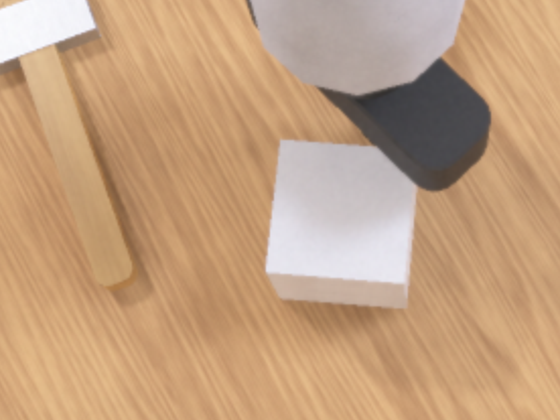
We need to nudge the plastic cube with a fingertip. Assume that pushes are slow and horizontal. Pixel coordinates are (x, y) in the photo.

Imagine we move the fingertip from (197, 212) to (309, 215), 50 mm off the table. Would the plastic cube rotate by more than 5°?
No
